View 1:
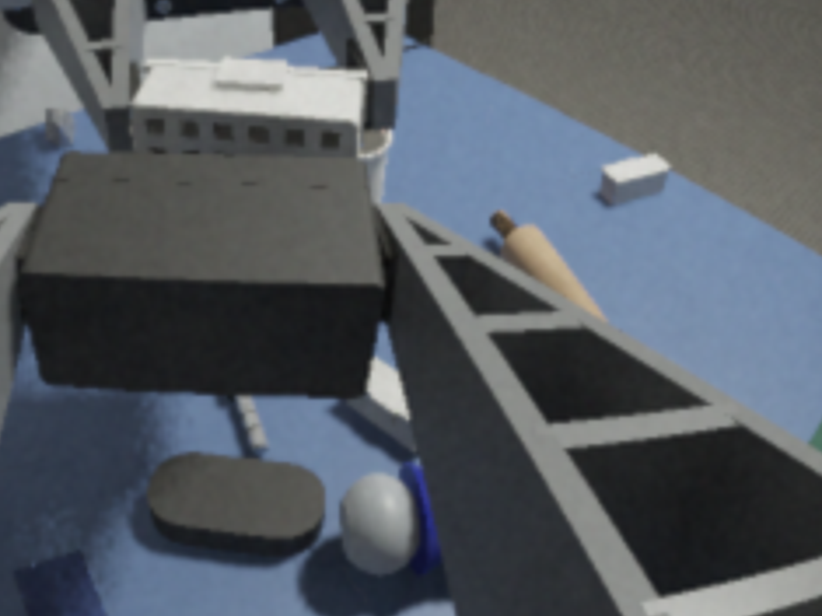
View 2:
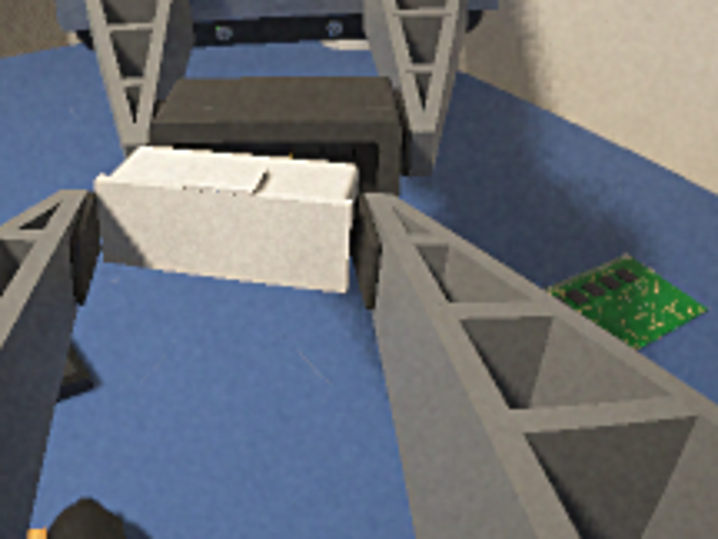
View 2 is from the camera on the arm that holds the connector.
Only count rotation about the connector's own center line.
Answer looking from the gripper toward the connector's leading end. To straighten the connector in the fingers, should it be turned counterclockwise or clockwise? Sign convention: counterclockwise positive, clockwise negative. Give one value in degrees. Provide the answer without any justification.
-2
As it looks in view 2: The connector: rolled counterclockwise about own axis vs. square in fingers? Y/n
yes
